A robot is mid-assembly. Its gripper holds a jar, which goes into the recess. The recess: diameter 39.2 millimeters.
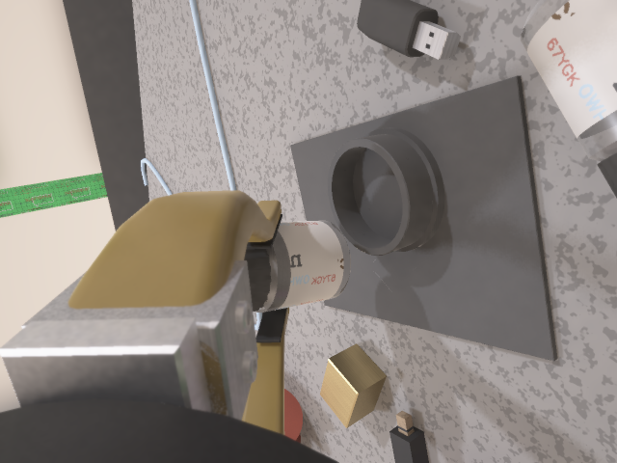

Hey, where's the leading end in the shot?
(328, 259)

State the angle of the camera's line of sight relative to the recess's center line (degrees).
50°

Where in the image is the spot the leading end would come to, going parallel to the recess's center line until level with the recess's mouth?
(352, 250)

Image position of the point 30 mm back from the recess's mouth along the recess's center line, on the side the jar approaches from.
(299, 217)

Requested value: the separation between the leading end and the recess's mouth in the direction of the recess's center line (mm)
12.6 mm

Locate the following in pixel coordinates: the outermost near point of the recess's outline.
(398, 184)

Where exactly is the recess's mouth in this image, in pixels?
(364, 198)

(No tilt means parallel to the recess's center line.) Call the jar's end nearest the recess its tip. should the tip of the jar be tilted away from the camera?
no

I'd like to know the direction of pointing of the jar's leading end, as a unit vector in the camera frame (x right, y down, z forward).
[0.78, -0.06, 0.62]

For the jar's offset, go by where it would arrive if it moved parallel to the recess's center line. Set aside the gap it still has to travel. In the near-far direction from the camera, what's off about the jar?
It's too far from the camera.

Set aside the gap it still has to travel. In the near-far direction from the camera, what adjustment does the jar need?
Move it nearer the camera.

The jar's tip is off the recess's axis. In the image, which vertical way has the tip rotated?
Down

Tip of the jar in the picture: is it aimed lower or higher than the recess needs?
lower

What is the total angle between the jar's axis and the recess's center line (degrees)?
12°
